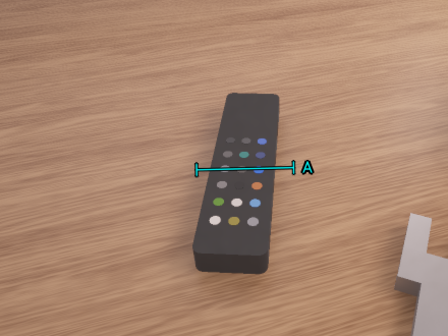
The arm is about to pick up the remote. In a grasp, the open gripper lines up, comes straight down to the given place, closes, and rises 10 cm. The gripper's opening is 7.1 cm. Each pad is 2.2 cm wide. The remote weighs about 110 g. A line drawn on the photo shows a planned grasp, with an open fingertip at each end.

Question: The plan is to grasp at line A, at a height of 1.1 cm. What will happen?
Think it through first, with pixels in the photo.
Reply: Open fingertips: [196, 169] and [293, 167]
Way in: clear.
The fingers overlap it by 0.8 cm from their tips.
Width at the pads: 4.6 cm
Once gripped, the pads press on it about 5° from head-on.
Weight: about 110 g
Center of mass: [244, 167], 0.3 cm horizontally from the middle of where it's gripped
The pads can hold that.
Answer: It's held firmly, and lifts cleanly.
